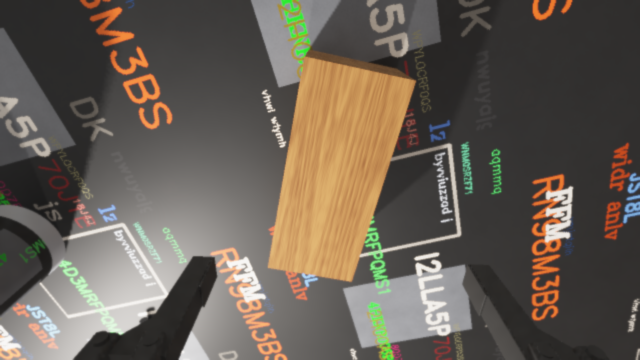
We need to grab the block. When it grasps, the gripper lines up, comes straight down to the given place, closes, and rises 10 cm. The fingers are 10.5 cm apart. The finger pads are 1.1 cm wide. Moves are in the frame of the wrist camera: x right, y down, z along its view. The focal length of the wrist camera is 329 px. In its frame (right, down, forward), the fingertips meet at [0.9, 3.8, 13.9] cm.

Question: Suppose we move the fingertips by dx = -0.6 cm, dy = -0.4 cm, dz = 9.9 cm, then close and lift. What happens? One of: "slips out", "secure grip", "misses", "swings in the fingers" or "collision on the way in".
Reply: secure grip

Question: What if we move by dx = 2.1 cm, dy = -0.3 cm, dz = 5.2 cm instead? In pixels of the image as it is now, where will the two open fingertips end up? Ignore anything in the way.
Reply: [280, 238] and [461, 243]

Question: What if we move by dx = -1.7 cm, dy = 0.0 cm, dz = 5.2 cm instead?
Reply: [214, 243] and [395, 248]
